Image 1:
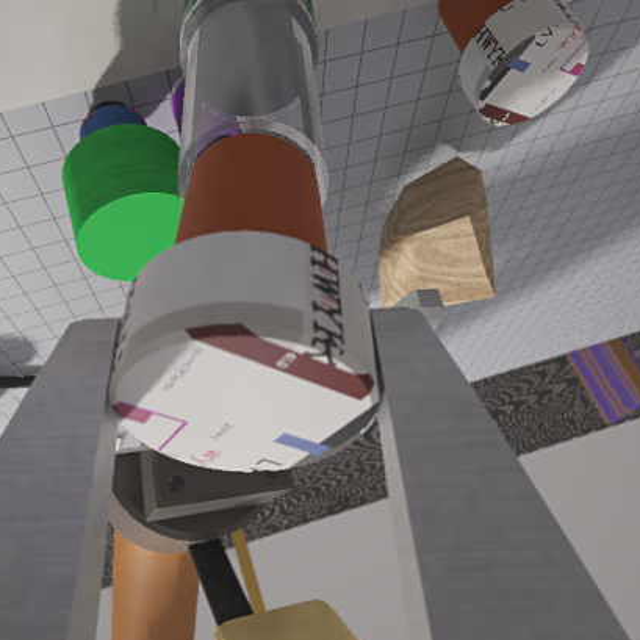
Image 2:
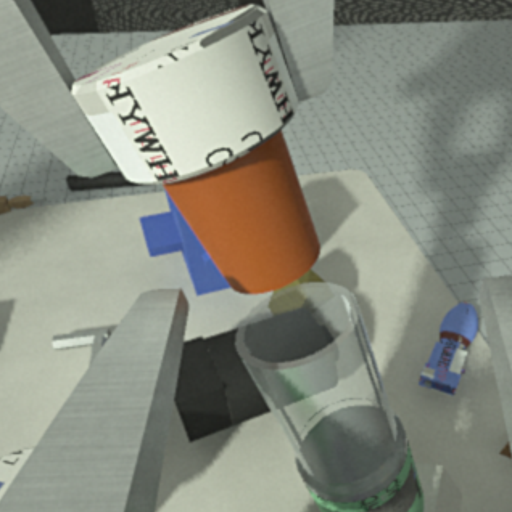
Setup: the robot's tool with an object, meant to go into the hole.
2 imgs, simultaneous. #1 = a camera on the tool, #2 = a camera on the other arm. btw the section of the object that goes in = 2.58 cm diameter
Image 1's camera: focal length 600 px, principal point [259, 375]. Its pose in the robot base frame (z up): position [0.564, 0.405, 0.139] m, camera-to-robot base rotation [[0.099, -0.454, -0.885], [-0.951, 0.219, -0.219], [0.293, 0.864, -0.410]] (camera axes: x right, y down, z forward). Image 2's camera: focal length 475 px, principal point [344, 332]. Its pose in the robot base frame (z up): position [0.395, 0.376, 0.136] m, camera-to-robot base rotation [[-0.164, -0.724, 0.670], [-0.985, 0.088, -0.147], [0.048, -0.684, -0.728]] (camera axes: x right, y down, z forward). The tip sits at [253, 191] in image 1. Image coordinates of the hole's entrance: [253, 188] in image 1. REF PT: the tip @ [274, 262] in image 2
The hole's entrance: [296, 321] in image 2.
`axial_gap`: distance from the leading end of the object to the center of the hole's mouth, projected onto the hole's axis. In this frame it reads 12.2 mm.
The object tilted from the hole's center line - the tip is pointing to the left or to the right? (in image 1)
Right
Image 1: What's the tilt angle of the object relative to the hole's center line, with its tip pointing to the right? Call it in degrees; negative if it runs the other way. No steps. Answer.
3
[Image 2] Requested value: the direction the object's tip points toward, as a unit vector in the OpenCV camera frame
[0.30, 0.71, 0.64]
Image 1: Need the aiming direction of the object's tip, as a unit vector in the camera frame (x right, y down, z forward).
[0.02, -0.82, 0.57]
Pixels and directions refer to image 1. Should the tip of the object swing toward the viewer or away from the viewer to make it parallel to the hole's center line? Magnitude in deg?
0°
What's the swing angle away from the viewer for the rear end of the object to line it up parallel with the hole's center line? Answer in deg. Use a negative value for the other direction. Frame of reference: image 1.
0
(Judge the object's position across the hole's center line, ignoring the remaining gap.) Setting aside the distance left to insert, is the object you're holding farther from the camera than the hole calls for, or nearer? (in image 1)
Nearer
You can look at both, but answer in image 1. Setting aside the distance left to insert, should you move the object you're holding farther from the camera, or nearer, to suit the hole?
Farther
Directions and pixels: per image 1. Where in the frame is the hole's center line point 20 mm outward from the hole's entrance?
[255, 257]
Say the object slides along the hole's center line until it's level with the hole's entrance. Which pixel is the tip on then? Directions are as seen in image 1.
[252, 150]
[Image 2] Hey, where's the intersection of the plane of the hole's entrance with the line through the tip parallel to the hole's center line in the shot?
[290, 301]
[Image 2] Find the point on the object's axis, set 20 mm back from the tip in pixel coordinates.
[236, 185]
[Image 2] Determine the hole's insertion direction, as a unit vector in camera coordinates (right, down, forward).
[0.25, 0.72, 0.64]
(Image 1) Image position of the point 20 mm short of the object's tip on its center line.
[249, 271]
